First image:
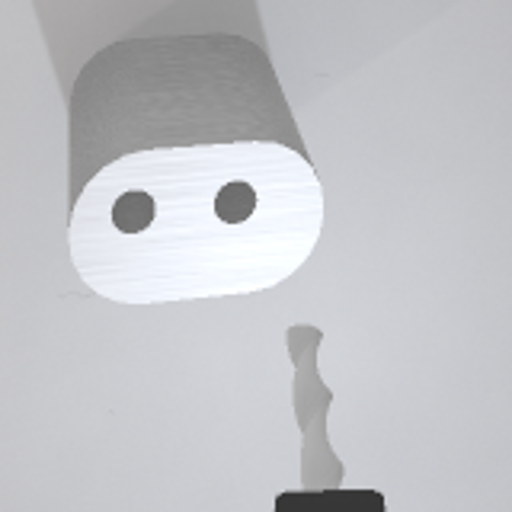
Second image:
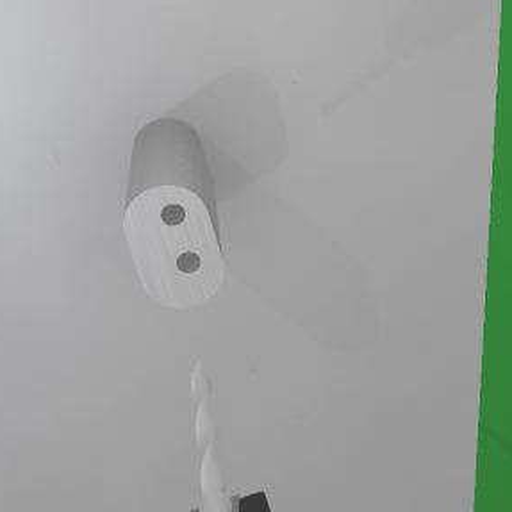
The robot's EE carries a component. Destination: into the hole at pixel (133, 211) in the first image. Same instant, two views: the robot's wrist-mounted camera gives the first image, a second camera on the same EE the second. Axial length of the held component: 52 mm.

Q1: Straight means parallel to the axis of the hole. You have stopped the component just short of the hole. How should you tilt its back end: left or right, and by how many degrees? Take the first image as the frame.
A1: Right, 6°
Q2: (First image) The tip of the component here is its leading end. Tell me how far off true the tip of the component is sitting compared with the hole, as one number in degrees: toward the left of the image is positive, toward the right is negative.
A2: -6°
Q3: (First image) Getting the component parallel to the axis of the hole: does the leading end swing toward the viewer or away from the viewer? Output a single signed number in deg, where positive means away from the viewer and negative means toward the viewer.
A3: -6
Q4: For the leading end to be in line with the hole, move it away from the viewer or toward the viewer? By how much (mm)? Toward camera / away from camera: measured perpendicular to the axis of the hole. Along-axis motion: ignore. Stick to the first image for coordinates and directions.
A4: toward, 3.5 mm
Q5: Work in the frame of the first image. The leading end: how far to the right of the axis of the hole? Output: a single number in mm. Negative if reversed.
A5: 17.2
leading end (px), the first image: (304, 333)
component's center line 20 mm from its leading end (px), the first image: (321, 460)
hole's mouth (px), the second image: (173, 214)
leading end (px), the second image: (199, 369)
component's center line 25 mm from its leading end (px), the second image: (213, 479)
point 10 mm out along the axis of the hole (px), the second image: (173, 241)
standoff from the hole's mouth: 27.9 mm
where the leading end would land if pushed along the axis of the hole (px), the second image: (194, 274)
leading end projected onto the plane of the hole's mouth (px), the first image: (262, 196)
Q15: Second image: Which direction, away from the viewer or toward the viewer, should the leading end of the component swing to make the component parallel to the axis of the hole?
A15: toward
